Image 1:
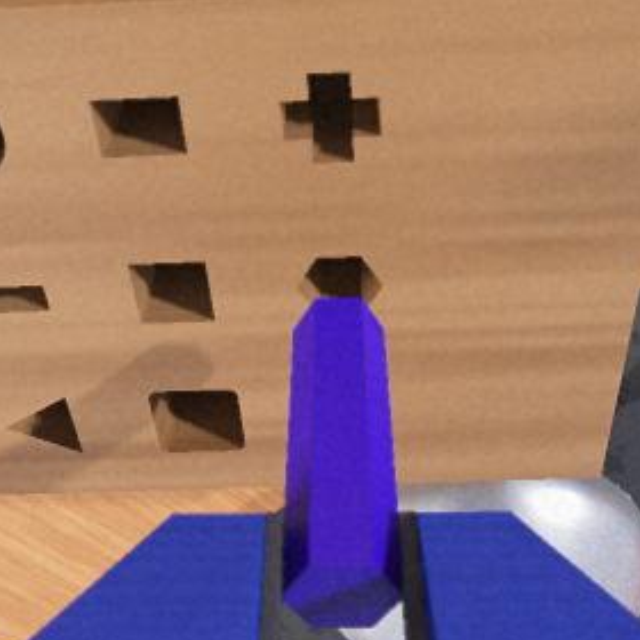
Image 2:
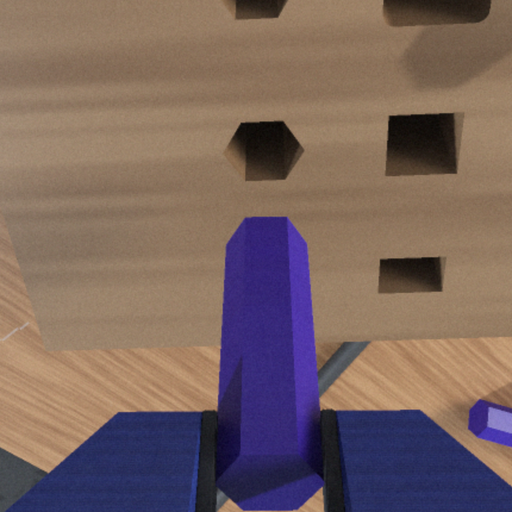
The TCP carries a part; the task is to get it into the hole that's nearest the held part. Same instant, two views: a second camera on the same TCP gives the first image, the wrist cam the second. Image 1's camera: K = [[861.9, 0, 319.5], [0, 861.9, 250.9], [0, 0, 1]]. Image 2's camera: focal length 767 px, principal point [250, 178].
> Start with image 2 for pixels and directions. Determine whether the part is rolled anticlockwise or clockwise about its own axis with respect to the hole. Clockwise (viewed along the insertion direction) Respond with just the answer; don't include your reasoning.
Clockwise

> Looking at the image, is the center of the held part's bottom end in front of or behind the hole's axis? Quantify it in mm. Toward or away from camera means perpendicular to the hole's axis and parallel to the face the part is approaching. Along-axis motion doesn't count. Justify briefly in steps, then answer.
Image 2: tip at [266, 244], hole at [263, 151]
Image 1: tip at [338, 329], hole at [339, 287]
Let g be the gap along the axis, d the offset away from image 2's camera, and s the offset to the right in image 2
s ≈ 0.2 mm
In image 2 it looks 9.5 mm out along the axis: 0.56 g + 0.83 d = 9.5
In image 1 it looks 3.8 mm out along the axis: 0.62 g - 0.78 d = 3.8
Solving: g = 11.1 mm, d = 4.0 mm
So: Behind, 4.0 mm
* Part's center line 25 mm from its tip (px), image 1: [341, 570]
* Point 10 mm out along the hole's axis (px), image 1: [340, 352]
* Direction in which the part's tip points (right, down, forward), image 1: [0.01, -0.59, 0.81]
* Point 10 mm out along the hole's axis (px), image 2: [264, 207]
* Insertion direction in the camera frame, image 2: [0.01, -0.59, 0.81]
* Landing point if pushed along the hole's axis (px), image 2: [265, 180]
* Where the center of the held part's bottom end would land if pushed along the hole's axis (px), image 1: [337, 257]
